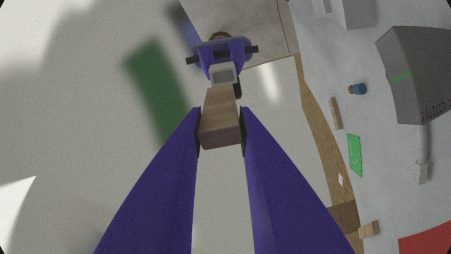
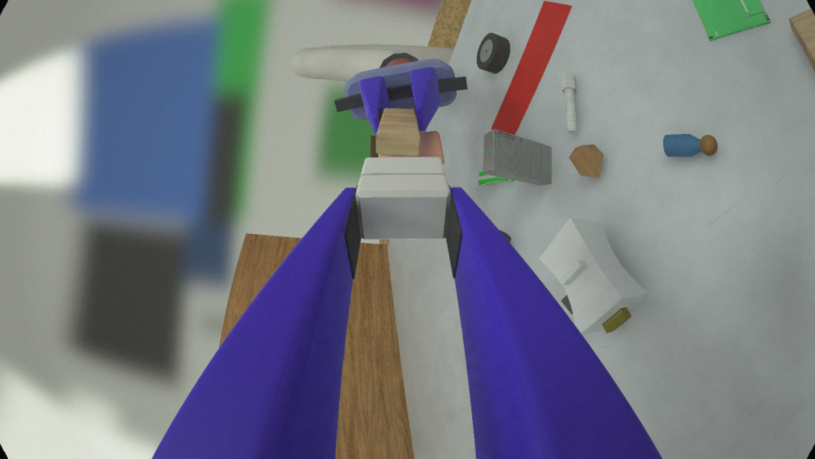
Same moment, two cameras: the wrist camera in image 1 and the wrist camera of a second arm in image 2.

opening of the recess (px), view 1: (223, 76)
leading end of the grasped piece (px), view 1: (220, 91)
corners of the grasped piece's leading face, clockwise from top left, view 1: (206, 88), (231, 82), (234, 95), (210, 100)
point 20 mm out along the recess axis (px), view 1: (223, 84)
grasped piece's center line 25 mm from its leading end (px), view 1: (220, 105)
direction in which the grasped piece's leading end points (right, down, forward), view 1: [-0.02, -0.56, 0.83]
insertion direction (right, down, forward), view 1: [-0.03, -0.60, 0.80]
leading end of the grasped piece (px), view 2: (397, 144)
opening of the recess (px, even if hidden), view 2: (403, 179)
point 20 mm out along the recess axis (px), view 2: (403, 156)
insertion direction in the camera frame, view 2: [0.01, 0.62, -0.79]
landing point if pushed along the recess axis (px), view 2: (396, 179)
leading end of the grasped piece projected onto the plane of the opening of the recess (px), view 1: (220, 77)

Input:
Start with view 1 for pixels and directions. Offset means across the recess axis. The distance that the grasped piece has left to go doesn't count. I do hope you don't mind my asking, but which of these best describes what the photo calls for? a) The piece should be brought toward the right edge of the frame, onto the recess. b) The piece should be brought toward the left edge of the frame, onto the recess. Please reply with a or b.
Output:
a

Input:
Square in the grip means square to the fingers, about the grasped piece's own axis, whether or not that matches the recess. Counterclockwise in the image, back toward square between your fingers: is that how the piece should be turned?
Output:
No

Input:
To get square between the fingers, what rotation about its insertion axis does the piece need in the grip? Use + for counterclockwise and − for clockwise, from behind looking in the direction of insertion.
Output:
-14°

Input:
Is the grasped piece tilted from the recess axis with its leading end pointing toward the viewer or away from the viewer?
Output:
away

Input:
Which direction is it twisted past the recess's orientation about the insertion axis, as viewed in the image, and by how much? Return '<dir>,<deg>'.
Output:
counterclockwise,3

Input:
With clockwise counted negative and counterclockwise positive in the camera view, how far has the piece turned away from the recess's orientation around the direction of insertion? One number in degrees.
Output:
+3°

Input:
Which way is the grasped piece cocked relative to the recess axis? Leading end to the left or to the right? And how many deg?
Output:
1° right

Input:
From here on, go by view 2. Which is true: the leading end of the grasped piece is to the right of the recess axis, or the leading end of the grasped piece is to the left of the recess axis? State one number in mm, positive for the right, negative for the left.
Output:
-2.4
